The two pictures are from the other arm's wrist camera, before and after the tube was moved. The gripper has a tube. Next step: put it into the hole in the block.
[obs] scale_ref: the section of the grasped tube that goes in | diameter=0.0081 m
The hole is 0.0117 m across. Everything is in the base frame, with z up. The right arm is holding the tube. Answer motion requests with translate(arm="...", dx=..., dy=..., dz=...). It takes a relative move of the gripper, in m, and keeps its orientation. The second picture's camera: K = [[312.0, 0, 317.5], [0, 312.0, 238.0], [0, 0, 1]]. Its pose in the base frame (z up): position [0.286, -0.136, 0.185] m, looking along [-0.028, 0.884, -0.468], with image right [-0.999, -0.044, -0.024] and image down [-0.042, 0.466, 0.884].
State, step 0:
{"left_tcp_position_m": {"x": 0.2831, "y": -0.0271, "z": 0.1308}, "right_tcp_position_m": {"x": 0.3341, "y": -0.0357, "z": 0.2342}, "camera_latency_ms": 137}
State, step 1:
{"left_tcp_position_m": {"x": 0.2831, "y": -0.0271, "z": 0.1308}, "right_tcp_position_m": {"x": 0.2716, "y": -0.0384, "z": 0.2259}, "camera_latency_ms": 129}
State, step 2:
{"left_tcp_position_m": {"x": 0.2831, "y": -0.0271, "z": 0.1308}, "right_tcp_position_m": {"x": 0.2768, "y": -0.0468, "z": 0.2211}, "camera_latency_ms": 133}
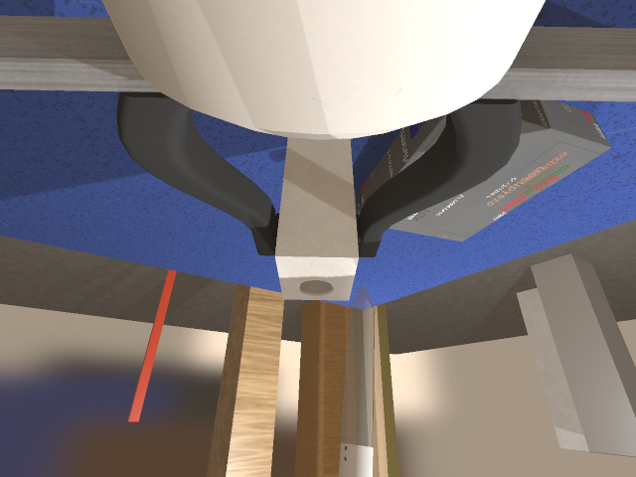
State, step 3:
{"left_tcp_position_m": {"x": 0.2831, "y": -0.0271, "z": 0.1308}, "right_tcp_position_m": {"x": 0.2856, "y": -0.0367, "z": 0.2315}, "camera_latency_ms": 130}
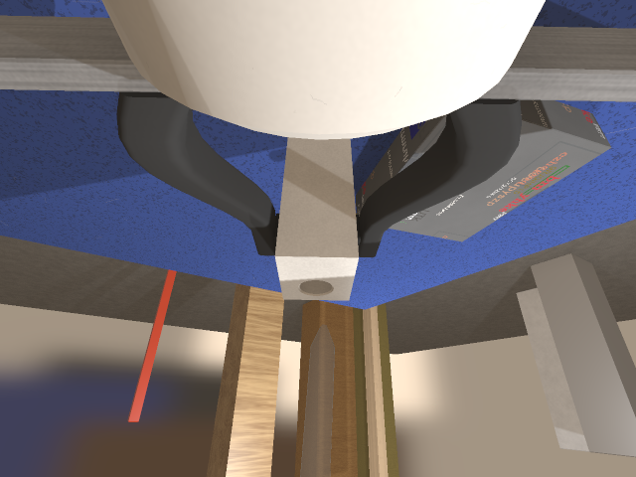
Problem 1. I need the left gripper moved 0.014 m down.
translate(arm="left", dx=0.0000, dy=0.0000, dz=-0.0140)

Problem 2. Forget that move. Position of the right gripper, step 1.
{"x": 0.2716, "y": -0.0384, "z": 0.2259}
